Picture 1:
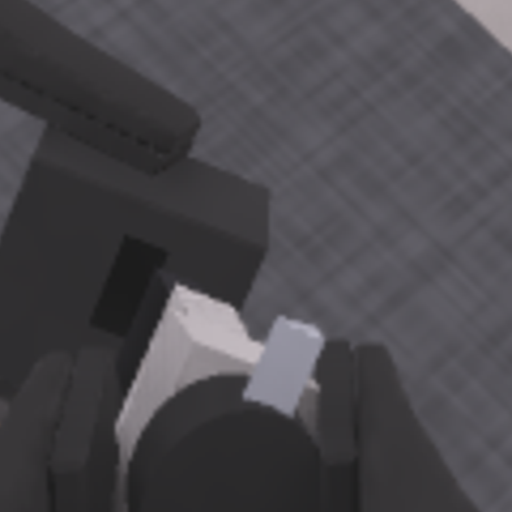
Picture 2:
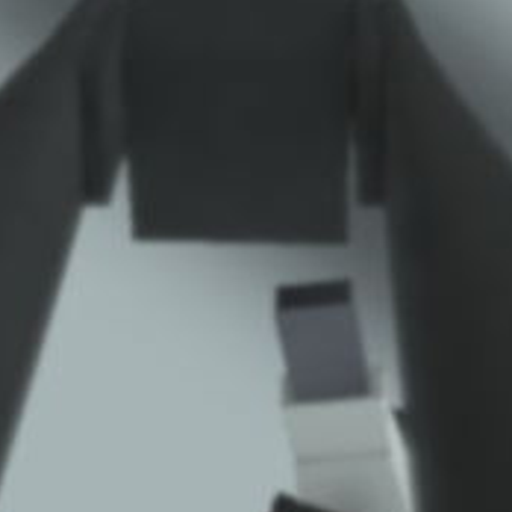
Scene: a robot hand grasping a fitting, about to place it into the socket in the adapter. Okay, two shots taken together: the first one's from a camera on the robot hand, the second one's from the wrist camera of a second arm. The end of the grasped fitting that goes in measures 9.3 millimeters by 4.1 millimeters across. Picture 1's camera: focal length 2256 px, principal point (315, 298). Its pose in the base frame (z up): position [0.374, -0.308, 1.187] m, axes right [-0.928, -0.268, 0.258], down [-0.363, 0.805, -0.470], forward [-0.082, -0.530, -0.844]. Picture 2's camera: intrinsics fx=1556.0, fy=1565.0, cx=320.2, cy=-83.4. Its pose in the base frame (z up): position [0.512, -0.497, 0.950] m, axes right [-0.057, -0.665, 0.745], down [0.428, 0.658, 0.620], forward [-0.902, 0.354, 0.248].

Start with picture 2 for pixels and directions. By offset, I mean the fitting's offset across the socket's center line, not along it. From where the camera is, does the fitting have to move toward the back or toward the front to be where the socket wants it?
front
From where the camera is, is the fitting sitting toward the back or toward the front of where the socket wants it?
back
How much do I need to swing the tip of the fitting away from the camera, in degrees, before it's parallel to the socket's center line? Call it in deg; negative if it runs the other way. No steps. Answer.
5
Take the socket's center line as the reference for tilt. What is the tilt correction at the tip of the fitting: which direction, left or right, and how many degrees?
Right, 8°
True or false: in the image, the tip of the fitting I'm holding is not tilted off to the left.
False
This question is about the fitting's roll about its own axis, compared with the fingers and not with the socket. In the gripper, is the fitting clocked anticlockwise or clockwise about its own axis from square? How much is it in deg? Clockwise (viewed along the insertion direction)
25° clockwise
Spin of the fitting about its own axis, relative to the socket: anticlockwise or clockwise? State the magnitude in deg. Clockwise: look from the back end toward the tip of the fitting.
1° clockwise
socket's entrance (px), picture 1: (128, 288)
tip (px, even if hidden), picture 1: (157, 323)
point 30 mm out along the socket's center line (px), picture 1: (103, 397)
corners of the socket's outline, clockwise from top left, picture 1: (125, 234), (169, 251), (131, 341), (88, 324)
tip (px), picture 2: (312, 294)
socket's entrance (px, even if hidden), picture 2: (272, 169)
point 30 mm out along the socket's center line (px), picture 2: (277, 378)
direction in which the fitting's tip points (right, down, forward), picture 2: [-0.14, -0.83, -0.54]
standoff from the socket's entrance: 19.4 mm
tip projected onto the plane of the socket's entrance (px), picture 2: (311, 156)
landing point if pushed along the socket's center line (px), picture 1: (168, 259)
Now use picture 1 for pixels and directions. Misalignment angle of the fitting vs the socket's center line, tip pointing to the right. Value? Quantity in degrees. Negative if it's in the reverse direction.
-7
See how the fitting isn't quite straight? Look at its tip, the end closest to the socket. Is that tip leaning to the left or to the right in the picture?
Left
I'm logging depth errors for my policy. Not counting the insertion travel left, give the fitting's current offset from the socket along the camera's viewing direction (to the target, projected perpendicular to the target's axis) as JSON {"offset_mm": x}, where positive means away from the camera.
{"offset_mm": -3.6}
